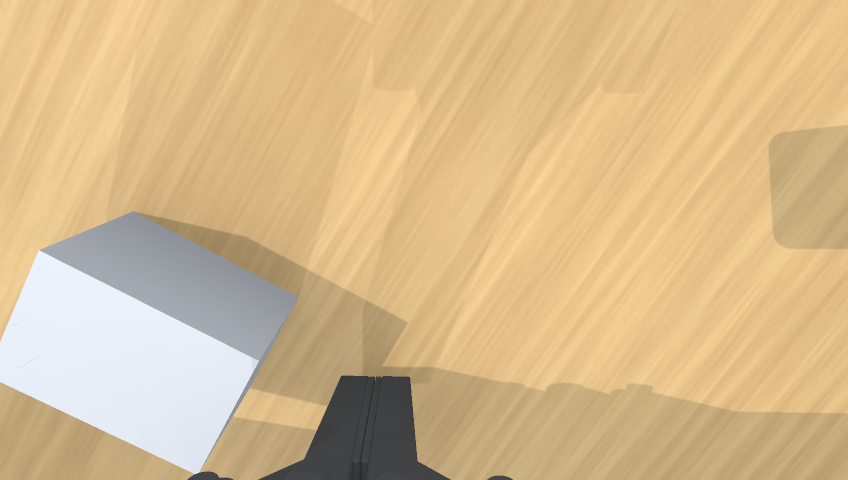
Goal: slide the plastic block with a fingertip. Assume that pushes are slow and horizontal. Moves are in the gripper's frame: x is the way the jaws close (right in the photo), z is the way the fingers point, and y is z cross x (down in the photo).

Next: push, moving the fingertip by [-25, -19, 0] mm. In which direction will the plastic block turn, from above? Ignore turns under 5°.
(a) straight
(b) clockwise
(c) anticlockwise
c
